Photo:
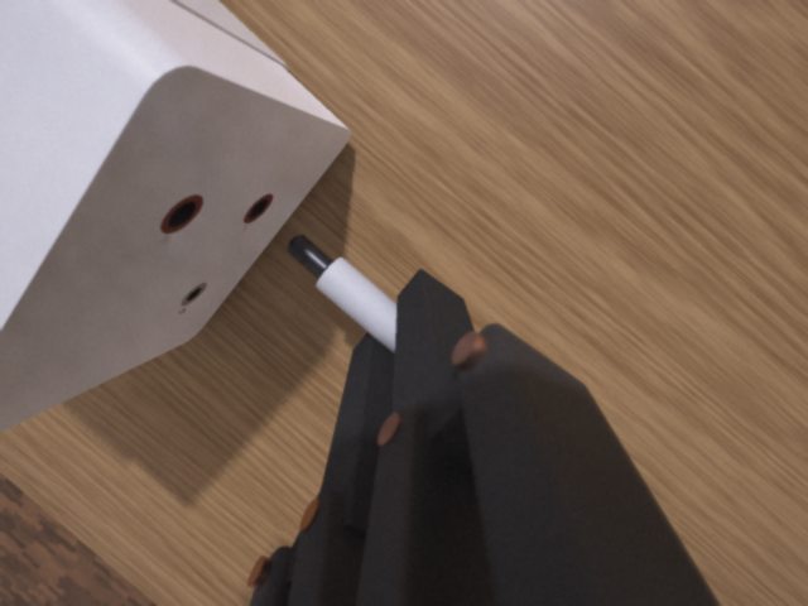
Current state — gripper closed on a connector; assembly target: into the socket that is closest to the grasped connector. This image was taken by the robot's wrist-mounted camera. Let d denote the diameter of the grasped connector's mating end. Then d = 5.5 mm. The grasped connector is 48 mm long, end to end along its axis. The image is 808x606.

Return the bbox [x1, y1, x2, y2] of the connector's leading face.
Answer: [287, 234, 298, 247]
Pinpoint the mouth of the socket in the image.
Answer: [258, 208]
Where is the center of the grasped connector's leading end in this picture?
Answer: [293, 241]
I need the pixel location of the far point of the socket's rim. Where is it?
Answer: [261, 211]
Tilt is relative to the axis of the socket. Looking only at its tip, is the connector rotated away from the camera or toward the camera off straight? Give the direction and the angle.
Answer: Away from the camera, 3°
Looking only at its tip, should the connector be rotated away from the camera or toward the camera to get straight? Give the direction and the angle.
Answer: Toward the camera, 3°
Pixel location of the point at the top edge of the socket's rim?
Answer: [267, 199]
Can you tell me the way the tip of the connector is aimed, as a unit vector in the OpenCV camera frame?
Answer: [-0.76, -0.65, 0.03]
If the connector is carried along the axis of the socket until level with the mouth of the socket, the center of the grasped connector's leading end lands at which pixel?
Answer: [257, 208]
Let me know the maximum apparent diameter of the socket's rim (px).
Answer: 27 px
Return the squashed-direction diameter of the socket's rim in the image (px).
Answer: 9 px
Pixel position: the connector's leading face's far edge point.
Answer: [294, 243]
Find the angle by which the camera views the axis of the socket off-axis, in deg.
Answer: 71°
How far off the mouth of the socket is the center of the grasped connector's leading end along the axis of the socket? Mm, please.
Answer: 11.1 mm
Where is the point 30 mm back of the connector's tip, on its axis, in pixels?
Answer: [392, 326]
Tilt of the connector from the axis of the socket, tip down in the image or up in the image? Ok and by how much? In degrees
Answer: Down, 2°
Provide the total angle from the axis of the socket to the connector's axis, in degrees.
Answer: 4°
